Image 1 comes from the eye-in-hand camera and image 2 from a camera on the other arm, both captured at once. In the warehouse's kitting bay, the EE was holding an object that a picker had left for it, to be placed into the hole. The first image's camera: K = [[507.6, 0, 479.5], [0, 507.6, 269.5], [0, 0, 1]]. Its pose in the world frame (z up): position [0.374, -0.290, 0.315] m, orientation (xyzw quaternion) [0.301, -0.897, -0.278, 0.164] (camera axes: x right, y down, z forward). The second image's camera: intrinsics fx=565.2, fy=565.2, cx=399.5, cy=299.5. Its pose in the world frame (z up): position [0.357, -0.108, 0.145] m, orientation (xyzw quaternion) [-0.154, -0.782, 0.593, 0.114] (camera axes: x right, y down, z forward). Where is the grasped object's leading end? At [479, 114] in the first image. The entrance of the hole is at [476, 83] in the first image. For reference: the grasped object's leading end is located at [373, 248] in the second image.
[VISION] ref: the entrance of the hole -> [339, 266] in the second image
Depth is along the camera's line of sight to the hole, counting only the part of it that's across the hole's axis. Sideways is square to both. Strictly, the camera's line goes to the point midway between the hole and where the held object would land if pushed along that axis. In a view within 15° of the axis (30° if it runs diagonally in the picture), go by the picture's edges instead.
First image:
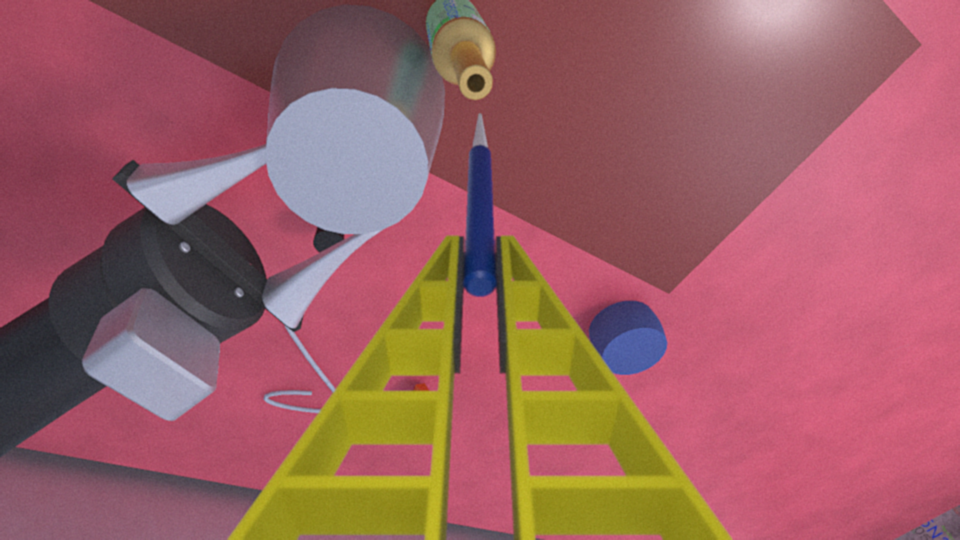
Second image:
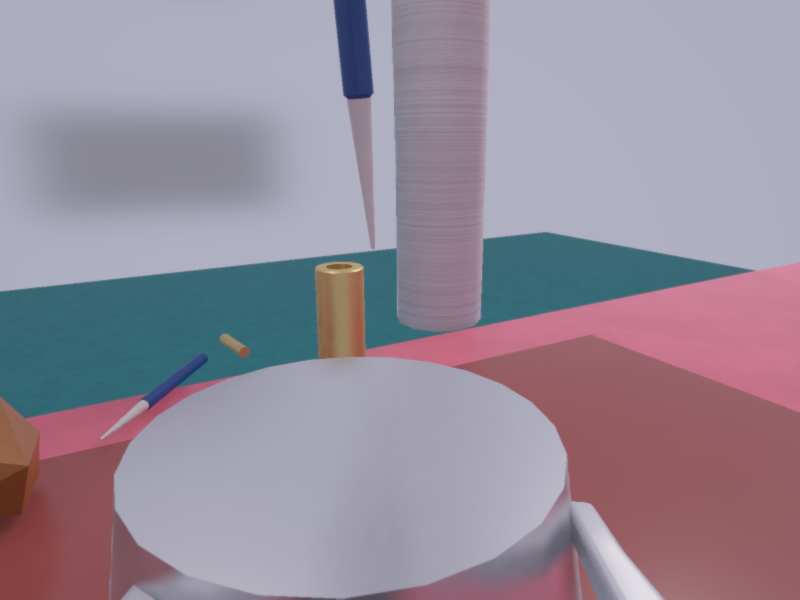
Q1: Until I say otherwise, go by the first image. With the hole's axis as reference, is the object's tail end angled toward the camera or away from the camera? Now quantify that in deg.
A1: 3° toward
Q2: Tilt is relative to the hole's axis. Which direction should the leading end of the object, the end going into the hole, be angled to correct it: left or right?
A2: left
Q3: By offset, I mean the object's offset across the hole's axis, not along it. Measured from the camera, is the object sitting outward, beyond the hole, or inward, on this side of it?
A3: Outward
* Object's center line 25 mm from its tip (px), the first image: [479, 139]
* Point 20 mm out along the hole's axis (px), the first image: [482, 100]
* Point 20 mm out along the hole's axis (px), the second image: [336, 193]
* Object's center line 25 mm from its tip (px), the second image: [364, 153]
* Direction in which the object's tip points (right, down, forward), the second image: [0.07, 0.93, 0.37]
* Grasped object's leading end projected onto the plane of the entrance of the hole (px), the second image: [373, 269]
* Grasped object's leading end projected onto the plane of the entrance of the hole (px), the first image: [478, 109]
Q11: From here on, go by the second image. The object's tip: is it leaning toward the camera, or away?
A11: away
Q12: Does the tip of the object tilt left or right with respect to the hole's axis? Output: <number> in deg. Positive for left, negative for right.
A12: -4
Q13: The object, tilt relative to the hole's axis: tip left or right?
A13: Right
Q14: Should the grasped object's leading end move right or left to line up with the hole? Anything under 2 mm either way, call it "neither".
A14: Left
